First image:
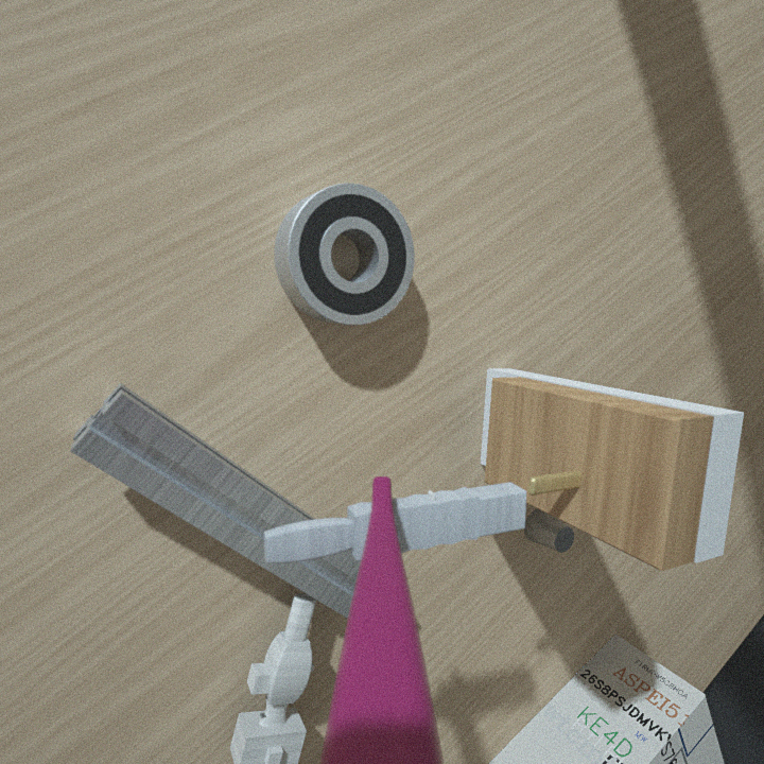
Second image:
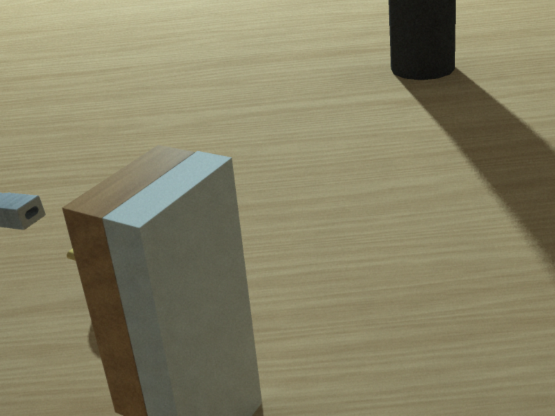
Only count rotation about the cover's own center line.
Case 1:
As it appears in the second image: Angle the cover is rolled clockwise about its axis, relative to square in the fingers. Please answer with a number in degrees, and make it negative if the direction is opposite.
0.0

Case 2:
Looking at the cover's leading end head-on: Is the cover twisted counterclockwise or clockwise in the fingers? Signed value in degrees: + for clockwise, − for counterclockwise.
0.0

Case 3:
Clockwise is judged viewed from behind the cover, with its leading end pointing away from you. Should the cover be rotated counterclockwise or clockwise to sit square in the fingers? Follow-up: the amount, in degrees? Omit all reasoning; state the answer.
0.0°
